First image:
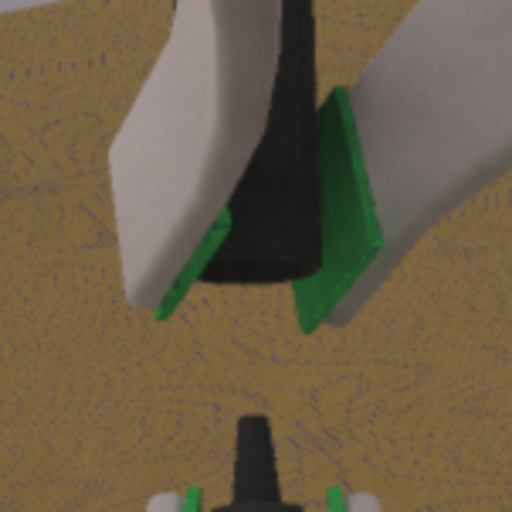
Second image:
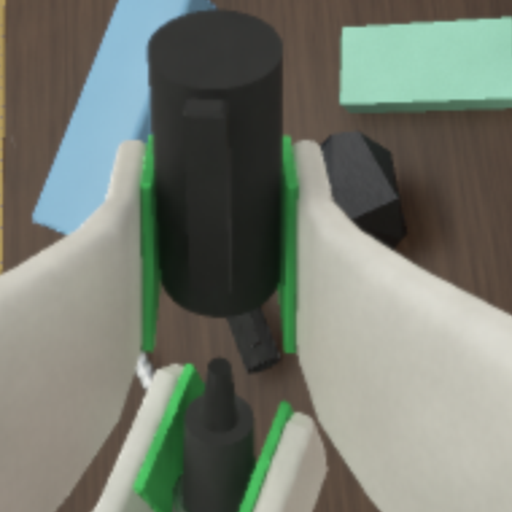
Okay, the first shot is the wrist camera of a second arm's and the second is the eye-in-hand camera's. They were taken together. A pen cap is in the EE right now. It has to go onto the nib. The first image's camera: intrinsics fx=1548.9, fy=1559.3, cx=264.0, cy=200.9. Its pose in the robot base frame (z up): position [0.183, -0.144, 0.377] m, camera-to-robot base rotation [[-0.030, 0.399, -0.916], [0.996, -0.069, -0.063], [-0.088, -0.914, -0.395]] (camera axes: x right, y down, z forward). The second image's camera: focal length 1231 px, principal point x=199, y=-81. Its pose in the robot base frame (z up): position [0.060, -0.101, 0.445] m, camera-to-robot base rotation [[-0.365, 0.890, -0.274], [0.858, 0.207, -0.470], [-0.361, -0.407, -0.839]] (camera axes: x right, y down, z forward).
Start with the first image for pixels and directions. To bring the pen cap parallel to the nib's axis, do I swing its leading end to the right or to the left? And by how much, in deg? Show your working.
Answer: Leading end at x=249, y=270
10 mm back along its center line: x=246, y=163
If it were straight, that would be at x=245, y=166
The difference has a component of 1.9 px to the right
At about 10.84 px/mm, that's 1.9 / 10.84 = 0.2 mm
Its rear end leans asin(0.2 / 10) = 1° that way, so its leading end points to the left
Answer: 1° right

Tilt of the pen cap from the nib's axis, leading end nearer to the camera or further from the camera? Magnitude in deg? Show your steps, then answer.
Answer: Leading end at x=249, y=270
10 mm back along its center line: x=246, y=163
If it were straight, that would be at x=245, y=166
The difference has a component of 3.5 px nearer to the camera
At about 4.07 px/mm, that's 3.5 / 4.07 = 0.9 mm
Its rear end leans asin(0.9 / 10) = 5° that way, so its leading end points further from the camera
Answer: 5° further

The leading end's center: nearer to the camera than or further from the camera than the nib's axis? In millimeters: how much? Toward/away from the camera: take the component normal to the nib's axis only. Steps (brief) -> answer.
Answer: The first image: leading end at x=249, y=270, nib at x=253, y=418
The second image: leading end at x=220, y=272, nib at x=219, y=366
Let g be the gap along the axis, d the offset away from the first image's camera, and s the offset to the right in the first image
s ≈ 0.1 mm
In the first image it looks 13.2 mm out along the axis: 0.98 g - 0.22 d = 13.2
In the second image it looks 9.6 mm out along the axis: 0.71 g + 0.63 d - 0.3 s = 9.6
Solving: g = 13.5 mm, d = 0.1 mm
Answer: 0.1 mm further
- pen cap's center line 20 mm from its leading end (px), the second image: x=216, y=128
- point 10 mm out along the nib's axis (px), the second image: x=219, y=297
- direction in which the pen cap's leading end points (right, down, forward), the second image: [0.03, 0.87, 0.49]
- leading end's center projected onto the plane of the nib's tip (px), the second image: x=220, y=366
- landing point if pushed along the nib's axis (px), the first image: x=254, y=418
